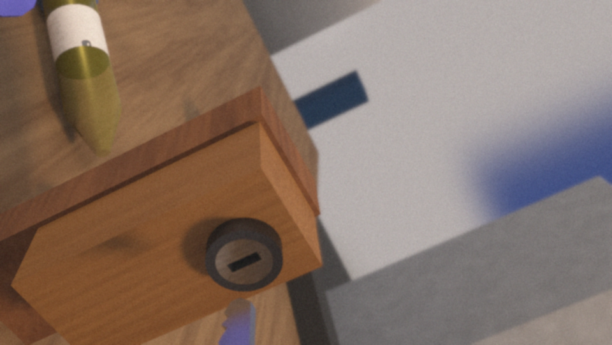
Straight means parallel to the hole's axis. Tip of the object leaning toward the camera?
No
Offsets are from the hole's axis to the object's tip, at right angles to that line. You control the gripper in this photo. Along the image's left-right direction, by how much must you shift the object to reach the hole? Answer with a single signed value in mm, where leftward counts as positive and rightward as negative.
-1 mm
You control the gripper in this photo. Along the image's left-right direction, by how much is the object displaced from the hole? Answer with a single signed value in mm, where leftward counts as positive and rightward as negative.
+1 mm
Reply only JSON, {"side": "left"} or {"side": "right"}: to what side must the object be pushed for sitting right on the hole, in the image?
{"side": "right"}
